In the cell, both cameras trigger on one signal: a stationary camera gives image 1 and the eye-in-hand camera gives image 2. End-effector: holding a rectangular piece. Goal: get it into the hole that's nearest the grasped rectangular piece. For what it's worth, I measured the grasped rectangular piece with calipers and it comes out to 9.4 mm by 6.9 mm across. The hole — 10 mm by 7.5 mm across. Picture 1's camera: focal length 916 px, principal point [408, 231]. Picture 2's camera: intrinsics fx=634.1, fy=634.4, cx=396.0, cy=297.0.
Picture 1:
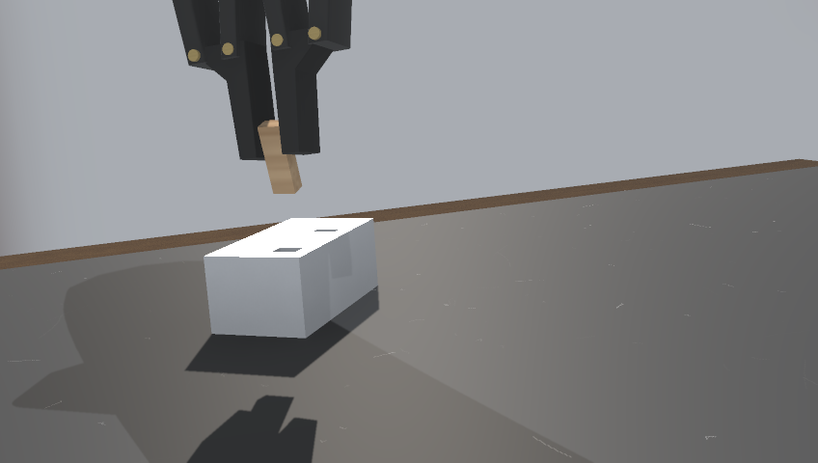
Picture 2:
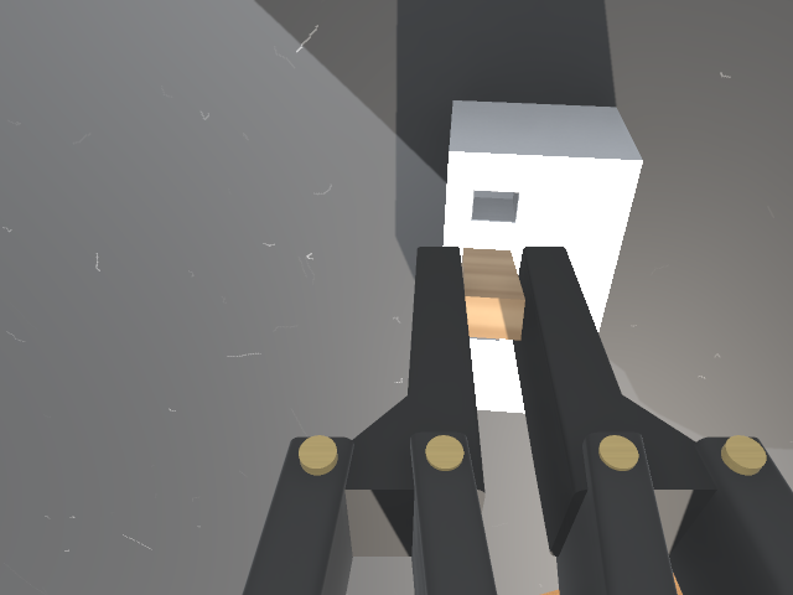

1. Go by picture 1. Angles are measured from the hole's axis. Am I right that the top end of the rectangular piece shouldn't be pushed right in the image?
No
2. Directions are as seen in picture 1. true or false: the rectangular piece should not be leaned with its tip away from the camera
true
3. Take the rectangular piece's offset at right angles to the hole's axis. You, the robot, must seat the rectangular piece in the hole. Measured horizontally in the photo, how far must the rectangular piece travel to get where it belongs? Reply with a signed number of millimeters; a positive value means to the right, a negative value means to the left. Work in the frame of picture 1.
-2.4 mm
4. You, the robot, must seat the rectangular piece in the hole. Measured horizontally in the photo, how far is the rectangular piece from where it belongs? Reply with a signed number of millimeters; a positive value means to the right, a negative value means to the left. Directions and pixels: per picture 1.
+2.4 mm
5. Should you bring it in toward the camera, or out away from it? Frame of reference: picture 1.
Out away from it
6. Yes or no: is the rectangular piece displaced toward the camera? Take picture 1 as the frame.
Yes
